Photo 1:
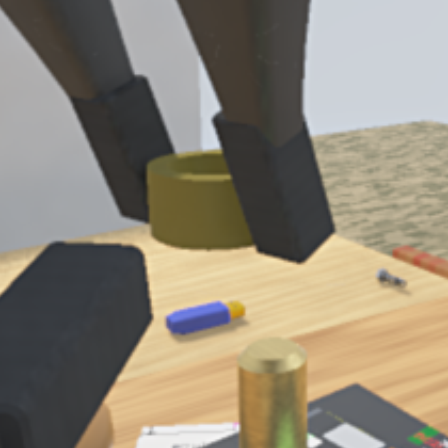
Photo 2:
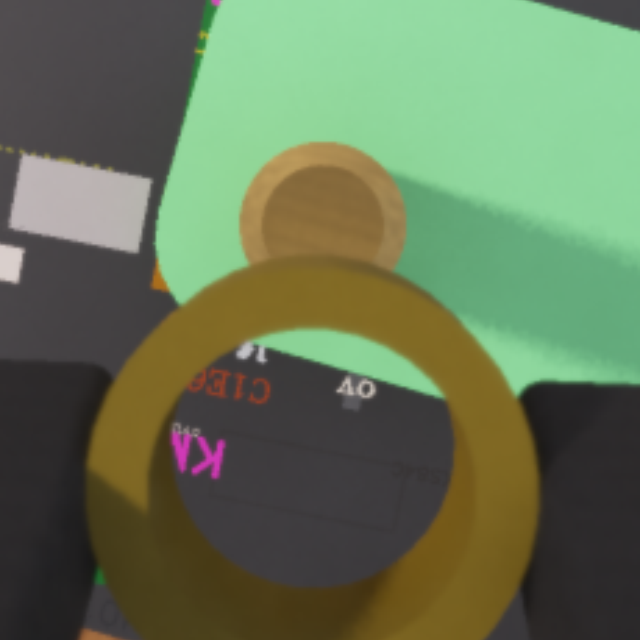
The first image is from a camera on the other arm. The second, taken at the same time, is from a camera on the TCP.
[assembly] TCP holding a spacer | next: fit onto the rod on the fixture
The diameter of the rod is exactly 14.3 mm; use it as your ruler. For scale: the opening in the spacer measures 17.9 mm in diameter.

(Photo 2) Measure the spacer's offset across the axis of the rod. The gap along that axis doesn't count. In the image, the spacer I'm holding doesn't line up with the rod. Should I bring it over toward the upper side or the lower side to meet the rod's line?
upper

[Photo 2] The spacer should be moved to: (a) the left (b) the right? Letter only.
b
